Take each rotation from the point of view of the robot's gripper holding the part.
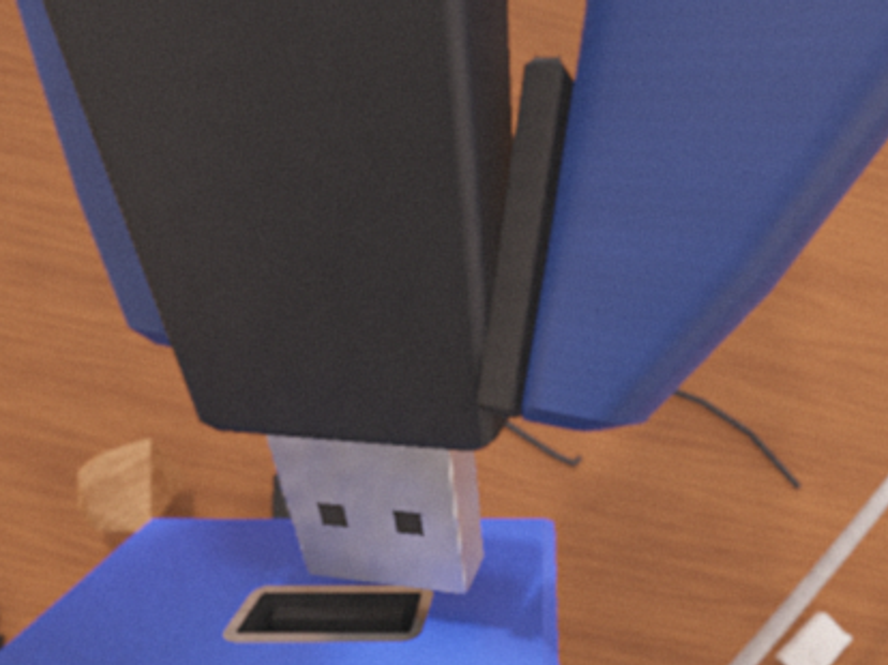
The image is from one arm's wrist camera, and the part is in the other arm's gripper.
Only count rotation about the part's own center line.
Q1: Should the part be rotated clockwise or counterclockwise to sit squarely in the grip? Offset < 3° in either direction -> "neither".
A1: Clockwise

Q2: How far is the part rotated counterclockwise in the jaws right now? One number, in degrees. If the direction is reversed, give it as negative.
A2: +13
